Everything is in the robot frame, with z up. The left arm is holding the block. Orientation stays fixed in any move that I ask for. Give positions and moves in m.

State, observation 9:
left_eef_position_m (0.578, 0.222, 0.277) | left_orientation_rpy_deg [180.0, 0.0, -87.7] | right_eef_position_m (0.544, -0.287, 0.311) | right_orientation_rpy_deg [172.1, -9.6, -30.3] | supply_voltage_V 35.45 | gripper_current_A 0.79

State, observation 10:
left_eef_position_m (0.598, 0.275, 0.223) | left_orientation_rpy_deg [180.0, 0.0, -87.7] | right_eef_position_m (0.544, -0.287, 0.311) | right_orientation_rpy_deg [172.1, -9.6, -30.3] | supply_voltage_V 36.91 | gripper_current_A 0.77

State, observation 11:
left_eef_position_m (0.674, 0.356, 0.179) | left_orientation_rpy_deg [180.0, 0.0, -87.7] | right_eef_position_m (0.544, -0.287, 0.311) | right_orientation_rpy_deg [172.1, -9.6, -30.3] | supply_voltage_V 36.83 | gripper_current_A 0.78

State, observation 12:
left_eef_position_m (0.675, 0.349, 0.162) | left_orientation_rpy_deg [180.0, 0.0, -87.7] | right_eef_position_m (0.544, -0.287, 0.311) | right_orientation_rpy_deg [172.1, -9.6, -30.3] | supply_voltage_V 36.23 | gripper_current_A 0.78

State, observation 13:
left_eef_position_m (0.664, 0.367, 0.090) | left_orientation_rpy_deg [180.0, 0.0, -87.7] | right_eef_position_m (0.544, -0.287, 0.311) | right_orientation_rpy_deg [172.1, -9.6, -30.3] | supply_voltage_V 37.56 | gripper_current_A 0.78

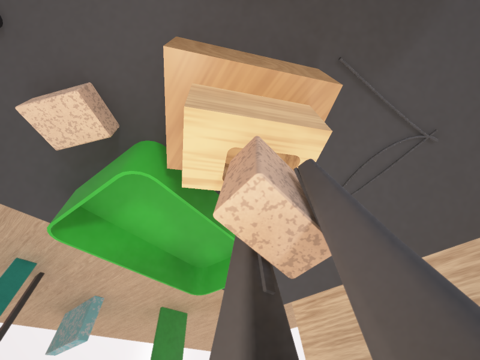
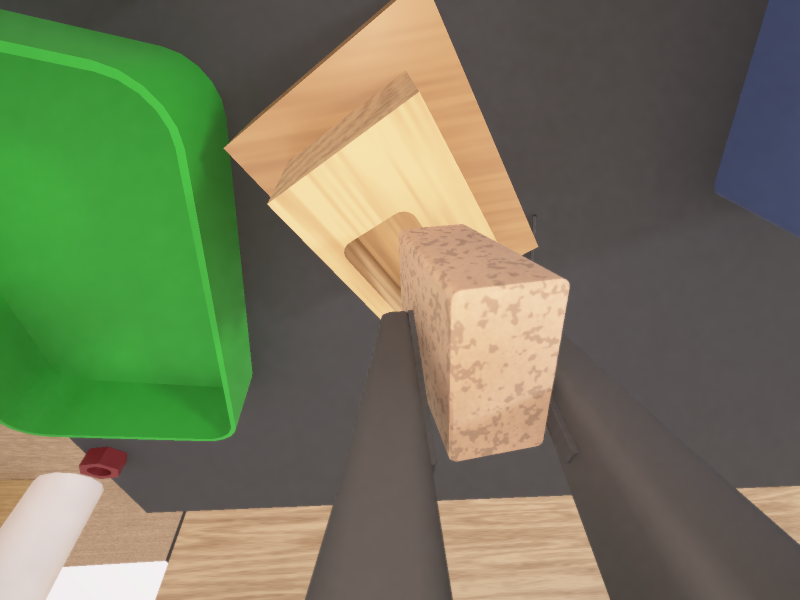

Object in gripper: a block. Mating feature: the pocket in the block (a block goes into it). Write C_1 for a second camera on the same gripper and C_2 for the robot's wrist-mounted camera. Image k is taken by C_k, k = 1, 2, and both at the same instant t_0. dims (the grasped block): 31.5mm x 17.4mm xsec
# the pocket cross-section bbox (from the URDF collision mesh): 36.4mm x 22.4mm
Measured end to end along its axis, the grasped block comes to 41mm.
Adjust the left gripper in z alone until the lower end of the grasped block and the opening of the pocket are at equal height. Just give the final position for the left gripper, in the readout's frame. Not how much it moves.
(0.664, 0.367, 0.080)
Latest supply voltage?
37.56 V
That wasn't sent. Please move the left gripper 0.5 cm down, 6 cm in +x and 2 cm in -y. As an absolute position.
(0.724, 0.347, 0.085)
